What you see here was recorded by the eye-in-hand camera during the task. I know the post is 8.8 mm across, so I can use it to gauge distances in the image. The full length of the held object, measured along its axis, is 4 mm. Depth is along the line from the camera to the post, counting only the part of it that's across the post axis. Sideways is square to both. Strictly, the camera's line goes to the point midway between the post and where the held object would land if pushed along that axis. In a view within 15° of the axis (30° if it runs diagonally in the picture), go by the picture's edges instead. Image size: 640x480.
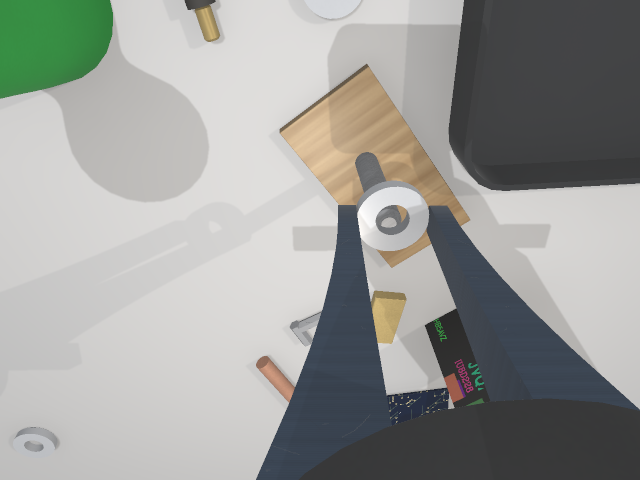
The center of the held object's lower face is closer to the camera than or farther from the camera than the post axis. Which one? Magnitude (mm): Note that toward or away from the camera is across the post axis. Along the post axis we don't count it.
6.0 mm closer
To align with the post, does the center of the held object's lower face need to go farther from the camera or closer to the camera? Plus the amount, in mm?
6.0 mm farther
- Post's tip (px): [388, 224]
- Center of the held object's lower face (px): [390, 212]
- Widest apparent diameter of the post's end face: 15 px
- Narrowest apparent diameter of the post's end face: 13 px
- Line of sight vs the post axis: 33°
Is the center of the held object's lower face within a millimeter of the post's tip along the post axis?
No
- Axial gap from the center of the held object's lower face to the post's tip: 3.7 mm
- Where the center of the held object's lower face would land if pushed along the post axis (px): [387, 206]
